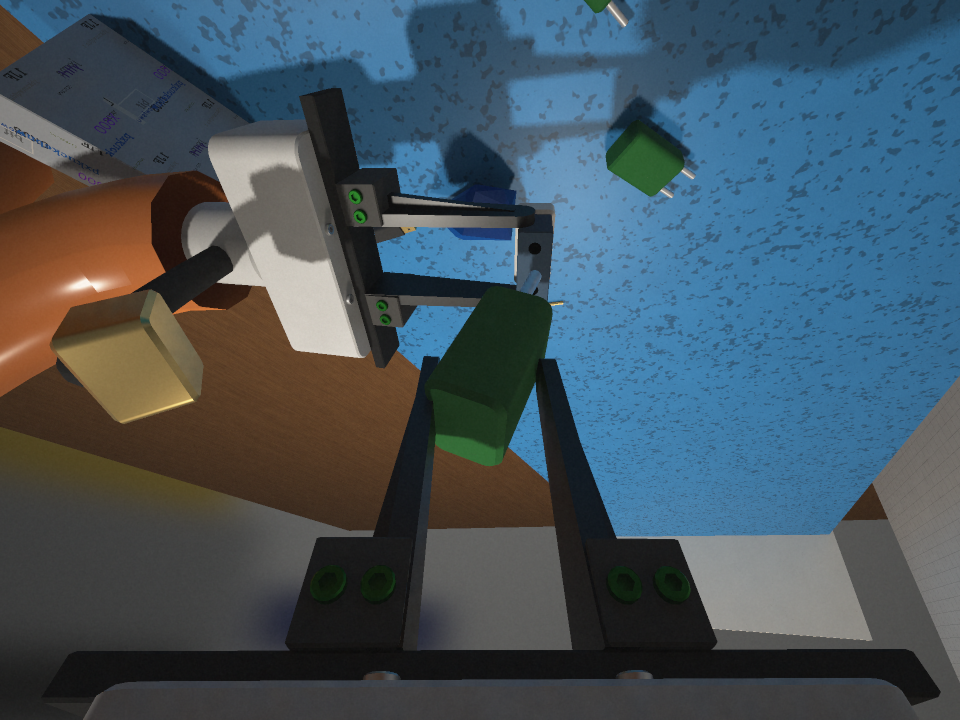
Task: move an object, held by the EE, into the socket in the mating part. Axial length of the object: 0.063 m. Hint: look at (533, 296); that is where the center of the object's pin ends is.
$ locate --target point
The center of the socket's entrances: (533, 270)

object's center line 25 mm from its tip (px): (510, 339)
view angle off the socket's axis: 27.2°
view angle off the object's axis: 39.5°
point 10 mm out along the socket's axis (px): (533, 281)
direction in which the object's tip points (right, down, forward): [0.38, -0.67, 0.64]
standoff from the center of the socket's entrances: 24.4 mm
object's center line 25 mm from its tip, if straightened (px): (532, 336)
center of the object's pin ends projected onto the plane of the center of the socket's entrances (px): (533, 265)
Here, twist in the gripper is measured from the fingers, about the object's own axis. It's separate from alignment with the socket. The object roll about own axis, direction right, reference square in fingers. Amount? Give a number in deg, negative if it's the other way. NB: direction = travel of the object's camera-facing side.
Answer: -1.3
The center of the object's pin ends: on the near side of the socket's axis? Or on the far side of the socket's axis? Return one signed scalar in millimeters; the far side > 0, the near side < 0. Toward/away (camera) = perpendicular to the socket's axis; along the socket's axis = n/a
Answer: -2.0
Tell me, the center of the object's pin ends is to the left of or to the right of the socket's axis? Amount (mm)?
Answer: 0.2 mm left
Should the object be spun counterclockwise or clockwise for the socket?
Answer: Counterclockwise
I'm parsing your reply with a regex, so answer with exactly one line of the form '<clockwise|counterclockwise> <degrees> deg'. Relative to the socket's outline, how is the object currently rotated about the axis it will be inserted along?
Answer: clockwise 4.1 deg
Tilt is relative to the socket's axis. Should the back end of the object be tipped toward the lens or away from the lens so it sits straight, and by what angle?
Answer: Toward the lens, 5.3°
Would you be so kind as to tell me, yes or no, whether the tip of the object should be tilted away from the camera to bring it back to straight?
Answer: Yes
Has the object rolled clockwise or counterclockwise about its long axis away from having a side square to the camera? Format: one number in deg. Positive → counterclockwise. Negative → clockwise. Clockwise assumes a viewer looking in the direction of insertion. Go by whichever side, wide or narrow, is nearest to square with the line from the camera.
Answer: 16.0
